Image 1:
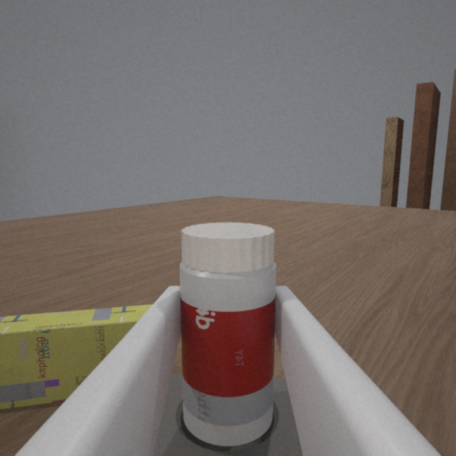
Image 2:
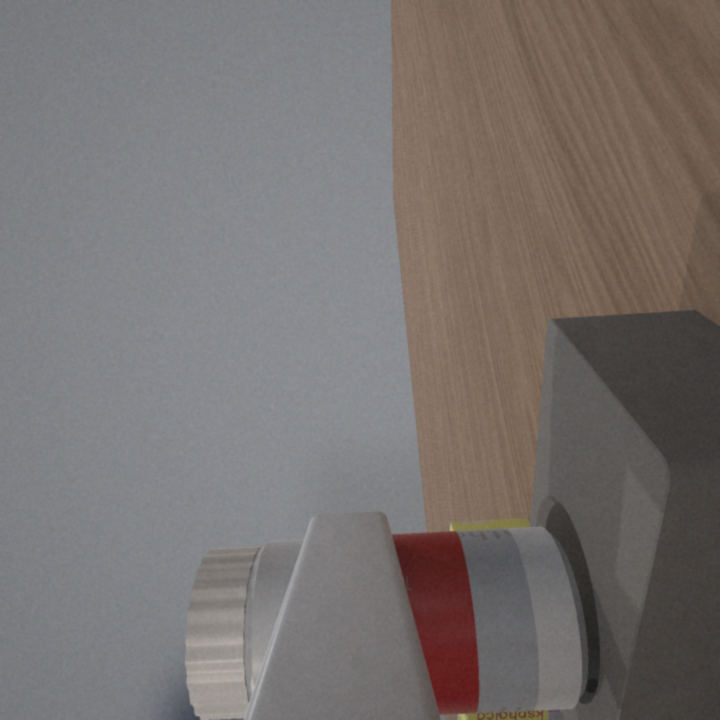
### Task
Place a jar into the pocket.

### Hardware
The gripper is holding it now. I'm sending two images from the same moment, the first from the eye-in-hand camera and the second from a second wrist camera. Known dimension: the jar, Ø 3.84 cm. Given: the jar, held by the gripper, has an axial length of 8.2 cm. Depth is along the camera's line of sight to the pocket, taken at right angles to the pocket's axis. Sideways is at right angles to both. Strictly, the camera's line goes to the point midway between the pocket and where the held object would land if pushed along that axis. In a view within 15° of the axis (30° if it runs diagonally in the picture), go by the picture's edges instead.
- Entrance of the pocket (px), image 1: (227, 411)
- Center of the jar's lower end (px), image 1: (227, 416)
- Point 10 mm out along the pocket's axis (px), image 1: (227, 391)
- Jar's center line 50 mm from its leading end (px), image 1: (227, 306)
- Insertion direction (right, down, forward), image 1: [0.00, 0.98, 0.17]
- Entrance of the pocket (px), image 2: (562, 593)
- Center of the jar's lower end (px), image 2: (560, 611)
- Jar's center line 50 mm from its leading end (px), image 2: (346, 622)
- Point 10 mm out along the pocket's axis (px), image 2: (520, 595)
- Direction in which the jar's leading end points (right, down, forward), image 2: [1.00, -0.06, -0.03]
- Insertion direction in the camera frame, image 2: [1.00, -0.06, -0.03]
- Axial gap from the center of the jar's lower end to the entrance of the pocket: 2.4 mm
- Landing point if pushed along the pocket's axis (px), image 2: (570, 611)
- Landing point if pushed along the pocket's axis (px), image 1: (227, 420)

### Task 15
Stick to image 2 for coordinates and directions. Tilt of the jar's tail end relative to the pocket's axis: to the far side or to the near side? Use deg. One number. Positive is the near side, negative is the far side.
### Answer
0

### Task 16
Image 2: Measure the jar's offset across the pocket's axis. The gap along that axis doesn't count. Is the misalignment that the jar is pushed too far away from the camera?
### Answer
No

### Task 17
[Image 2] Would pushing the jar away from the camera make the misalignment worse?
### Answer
No

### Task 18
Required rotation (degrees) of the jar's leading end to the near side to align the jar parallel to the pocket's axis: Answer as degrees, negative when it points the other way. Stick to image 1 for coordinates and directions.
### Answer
0

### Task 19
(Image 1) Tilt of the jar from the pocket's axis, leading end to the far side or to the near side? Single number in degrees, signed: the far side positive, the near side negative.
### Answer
0
